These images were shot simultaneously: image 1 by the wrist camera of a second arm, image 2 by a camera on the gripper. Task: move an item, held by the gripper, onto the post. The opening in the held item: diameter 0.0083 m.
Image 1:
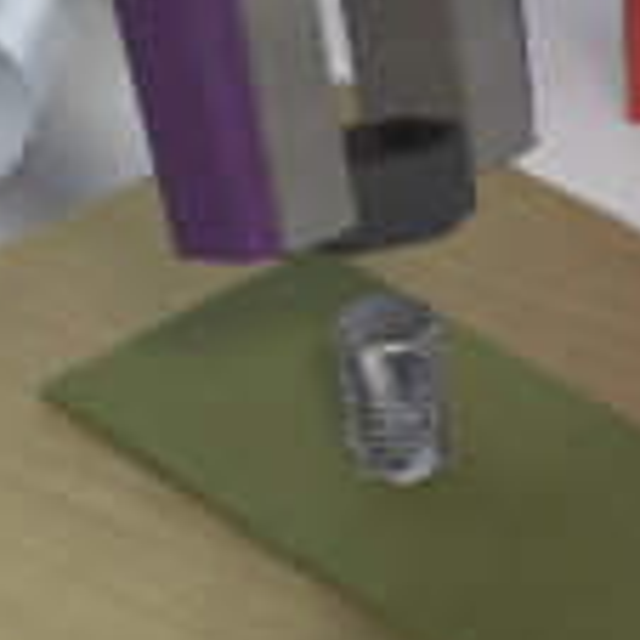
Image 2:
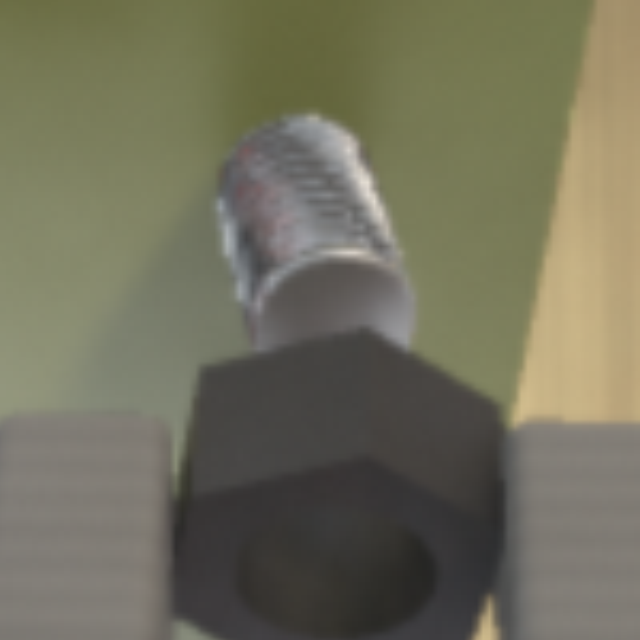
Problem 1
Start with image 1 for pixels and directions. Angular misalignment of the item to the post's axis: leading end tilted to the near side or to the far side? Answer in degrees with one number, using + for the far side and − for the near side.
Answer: -17
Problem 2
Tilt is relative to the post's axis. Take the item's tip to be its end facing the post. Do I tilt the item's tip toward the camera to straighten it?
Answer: No.
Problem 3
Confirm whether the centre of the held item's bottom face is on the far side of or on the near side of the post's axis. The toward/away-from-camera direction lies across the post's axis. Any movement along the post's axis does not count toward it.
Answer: far side
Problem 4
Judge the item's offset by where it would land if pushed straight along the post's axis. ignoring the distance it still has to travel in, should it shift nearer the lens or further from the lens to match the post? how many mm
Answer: nearer the lens, 1.2 mm
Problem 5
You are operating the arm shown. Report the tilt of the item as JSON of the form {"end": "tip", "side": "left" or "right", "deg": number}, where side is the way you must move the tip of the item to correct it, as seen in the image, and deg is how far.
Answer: {"end": "tip", "side": "left", "deg": 5}
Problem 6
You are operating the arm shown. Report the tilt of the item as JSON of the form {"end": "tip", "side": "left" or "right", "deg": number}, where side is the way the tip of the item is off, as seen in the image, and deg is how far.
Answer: {"end": "tip", "side": "right", "deg": 5}
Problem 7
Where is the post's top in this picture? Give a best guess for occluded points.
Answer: (388, 320)
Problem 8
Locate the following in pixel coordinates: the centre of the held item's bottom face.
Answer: (383, 228)
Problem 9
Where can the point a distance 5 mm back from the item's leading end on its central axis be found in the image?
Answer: (372, 164)
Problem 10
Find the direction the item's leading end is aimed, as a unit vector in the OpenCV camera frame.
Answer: [0.13, 0.93, 0.34]
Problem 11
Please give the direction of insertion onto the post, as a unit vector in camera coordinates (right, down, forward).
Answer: [0.02, 0.80, 0.60]
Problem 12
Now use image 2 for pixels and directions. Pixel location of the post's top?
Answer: (334, 326)
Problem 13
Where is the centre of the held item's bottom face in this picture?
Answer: (337, 438)
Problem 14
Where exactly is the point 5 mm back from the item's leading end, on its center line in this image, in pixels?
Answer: (335, 537)
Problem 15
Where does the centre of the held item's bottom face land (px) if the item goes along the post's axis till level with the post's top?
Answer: (310, 339)
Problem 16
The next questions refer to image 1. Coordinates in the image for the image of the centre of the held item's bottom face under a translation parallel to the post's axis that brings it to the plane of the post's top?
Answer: (391, 311)
